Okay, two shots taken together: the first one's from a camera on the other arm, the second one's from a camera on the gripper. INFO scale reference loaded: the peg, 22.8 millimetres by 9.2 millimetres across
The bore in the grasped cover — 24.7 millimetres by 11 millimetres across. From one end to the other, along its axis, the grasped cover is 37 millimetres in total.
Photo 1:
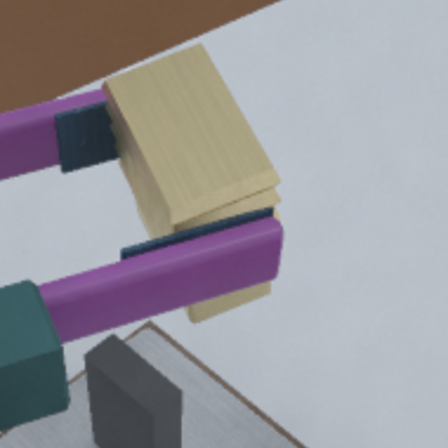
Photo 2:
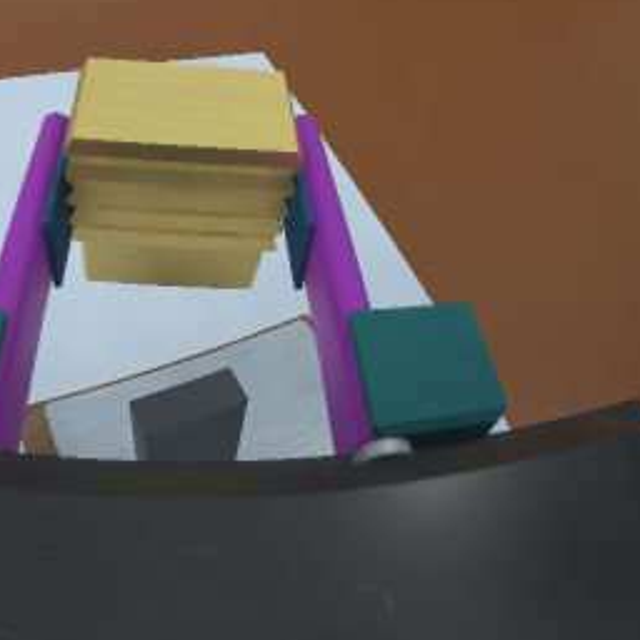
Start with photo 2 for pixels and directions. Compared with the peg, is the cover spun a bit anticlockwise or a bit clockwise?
clockwise
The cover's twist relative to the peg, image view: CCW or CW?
CW
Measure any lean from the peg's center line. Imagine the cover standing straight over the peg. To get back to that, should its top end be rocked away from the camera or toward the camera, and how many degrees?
Away from the camera, 8 degrees.
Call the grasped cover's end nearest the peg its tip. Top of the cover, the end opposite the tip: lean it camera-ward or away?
Away
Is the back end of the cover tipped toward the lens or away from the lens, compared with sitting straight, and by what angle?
Toward the lens, 8°
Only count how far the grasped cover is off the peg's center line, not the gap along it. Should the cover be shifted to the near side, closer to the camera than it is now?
Yes
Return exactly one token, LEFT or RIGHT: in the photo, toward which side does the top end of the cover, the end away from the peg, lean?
RIGHT
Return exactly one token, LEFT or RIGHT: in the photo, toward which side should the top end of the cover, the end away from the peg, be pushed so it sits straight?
LEFT
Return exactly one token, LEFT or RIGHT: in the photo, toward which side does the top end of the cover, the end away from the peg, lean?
RIGHT
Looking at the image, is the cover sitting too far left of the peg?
Yes
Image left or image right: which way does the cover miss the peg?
Image left
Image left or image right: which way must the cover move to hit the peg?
Image right
